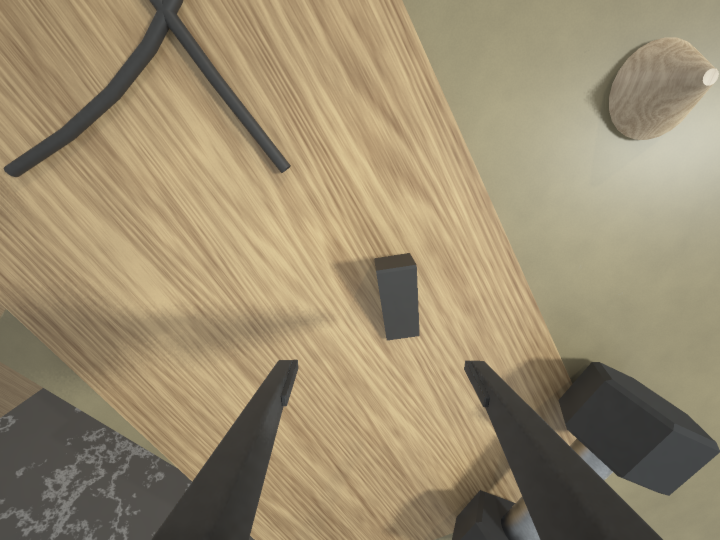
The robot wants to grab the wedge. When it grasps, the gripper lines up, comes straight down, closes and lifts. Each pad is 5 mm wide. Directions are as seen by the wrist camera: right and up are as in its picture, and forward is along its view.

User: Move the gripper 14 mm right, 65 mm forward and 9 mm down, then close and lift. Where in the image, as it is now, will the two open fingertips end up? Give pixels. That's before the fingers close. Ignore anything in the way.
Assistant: (338, 347) and (451, 347)

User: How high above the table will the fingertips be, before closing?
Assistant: 8 mm

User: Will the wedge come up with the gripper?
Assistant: No.

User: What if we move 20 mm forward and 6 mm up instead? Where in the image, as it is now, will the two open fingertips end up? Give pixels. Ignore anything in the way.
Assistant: (306, 340) and (451, 341)

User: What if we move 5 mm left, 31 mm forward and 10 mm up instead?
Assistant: (300, 327) and (435, 328)

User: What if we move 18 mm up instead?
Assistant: (298, 323) and (464, 324)
